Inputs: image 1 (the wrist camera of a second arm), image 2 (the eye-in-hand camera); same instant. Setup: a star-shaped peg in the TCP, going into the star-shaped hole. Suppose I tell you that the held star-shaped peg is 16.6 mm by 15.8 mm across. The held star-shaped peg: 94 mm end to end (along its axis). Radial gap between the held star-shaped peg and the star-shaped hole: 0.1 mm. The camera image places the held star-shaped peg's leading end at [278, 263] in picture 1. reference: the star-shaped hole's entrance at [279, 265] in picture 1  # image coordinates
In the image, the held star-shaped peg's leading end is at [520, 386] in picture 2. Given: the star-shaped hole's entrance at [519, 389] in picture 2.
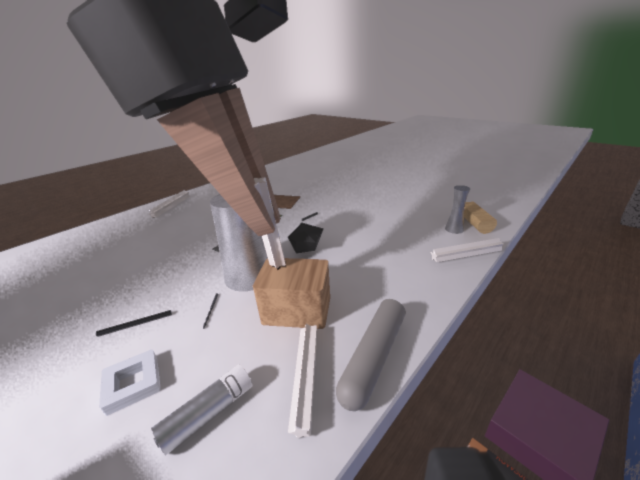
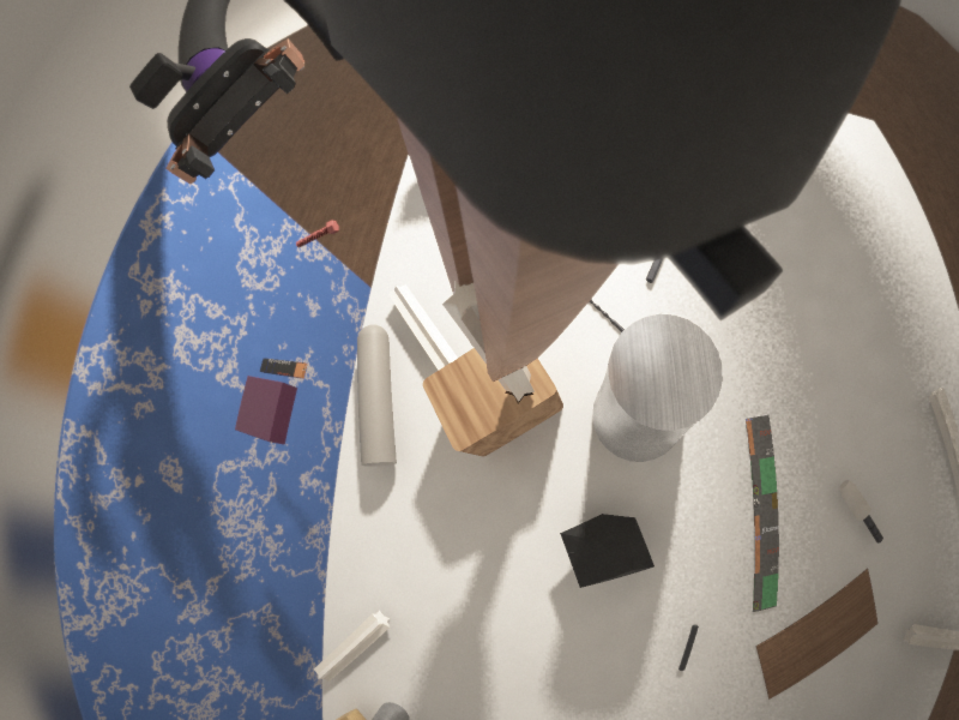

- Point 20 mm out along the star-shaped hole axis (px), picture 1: [277, 249]
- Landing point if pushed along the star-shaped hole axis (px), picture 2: [521, 387]
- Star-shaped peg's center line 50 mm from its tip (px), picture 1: [268, 223]
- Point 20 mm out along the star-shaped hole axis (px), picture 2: [512, 380]
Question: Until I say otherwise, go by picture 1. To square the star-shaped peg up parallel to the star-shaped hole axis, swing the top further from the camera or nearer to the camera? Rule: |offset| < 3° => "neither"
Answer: Further
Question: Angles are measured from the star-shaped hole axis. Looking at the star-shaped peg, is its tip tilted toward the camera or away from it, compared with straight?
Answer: away
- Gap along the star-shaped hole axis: 2.0 mm
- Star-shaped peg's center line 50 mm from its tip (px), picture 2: [497, 349]
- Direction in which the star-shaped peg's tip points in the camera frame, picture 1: [0.10, 0.81, 0.58]
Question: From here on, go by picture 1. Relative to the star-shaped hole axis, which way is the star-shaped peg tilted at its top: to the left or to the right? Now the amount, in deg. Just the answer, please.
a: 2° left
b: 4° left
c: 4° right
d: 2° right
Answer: b
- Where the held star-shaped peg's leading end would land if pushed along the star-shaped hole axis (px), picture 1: [278, 265]
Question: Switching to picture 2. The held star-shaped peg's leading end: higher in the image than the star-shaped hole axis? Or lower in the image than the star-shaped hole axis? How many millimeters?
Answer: Higher, 0.6 mm
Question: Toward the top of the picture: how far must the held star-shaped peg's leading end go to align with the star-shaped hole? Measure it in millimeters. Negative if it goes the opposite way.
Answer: -0.6
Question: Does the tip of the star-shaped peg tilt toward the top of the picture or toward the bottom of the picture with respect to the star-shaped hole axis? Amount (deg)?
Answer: Down, 6°
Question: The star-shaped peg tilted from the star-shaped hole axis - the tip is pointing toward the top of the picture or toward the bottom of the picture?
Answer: Down
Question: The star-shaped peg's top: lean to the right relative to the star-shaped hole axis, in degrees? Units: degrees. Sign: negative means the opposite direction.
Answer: -1
